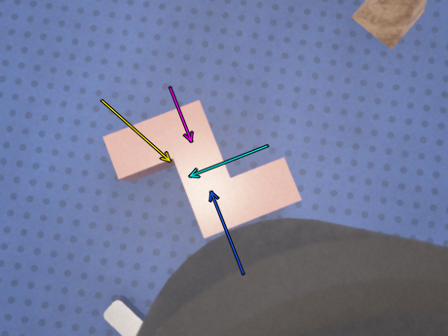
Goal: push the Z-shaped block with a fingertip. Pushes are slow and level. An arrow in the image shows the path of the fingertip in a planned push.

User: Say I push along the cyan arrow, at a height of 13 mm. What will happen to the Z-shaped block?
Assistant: It slides along with almost no turn.
